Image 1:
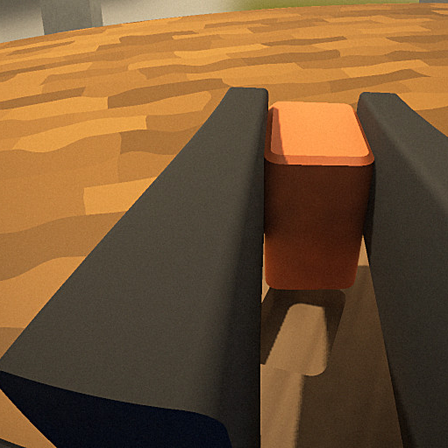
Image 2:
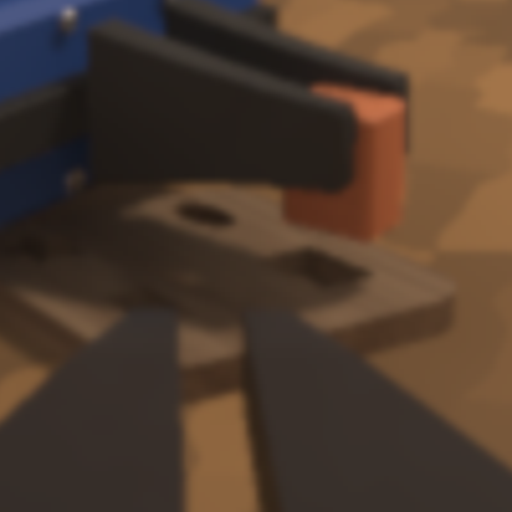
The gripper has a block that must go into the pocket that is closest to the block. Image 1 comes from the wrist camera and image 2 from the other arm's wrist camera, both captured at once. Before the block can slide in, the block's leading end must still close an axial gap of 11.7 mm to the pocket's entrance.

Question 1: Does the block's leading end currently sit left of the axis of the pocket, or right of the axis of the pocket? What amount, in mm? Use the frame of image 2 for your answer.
5.0 mm right
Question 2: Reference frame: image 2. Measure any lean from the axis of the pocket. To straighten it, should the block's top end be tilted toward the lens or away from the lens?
Away from the lens, 3 degrees.
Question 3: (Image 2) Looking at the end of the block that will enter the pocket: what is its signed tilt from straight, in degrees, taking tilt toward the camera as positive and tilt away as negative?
-3°
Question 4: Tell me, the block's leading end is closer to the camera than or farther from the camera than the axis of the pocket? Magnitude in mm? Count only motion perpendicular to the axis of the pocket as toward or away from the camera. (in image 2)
6.3 mm closer
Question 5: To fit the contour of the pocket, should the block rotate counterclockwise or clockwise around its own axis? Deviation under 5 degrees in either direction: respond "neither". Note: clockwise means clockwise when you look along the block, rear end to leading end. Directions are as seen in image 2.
Clockwise
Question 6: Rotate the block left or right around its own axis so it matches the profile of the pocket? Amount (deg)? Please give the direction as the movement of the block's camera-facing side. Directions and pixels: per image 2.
19 degrees left
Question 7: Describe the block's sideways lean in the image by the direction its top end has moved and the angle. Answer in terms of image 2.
Left, 2°
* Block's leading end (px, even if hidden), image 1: (307, 251)
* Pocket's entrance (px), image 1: (295, 323)
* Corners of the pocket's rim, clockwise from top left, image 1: (274, 276), (348, 291), (322, 378), (235, 356)
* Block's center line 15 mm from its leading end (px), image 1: (312, 182)
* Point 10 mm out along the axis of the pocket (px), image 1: (293, 288)
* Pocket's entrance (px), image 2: (315, 266)
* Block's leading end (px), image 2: (342, 223)
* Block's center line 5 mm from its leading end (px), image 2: (342, 199)
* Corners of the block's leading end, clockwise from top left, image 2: (284, 223), (319, 203), (400, 222), (366, 243)
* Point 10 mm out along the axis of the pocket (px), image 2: (317, 219)
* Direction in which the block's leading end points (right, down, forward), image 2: [0.02, 0.95, 0.30]
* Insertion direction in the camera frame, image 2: [-0.01, 0.97, 0.25]
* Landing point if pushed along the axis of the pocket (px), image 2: (340, 278)
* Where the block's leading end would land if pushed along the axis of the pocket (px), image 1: (308, 293)
